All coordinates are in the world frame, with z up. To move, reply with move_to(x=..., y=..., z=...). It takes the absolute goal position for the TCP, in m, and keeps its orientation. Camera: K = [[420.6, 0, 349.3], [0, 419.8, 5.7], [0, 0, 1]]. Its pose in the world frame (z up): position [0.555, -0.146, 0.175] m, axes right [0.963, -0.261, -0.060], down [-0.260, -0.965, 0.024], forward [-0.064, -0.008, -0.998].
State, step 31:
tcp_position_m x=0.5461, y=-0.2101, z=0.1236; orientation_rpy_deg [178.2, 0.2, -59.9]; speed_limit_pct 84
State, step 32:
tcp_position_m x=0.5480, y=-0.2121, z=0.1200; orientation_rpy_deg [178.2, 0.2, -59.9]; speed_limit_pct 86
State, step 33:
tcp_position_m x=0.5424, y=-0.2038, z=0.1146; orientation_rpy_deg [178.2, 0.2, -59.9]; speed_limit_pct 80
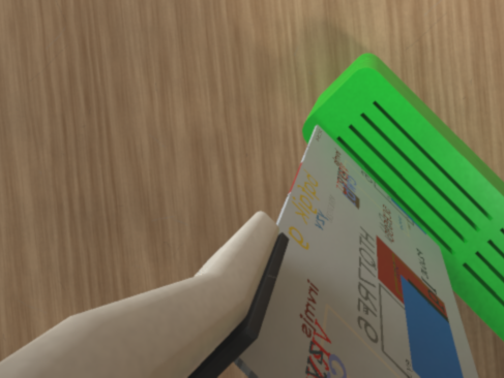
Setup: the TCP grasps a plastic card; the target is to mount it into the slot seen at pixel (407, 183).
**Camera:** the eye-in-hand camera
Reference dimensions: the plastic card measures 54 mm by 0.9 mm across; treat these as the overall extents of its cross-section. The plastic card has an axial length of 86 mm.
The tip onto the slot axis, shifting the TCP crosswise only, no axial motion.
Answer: move_to(x=0.5516, y=-0.2088, z=0.1146)

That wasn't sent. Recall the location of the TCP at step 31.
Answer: x=0.5461, y=-0.2101, z=0.1236

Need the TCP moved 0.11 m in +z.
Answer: move_to(x=0.5424, y=-0.2038, z=0.2246)
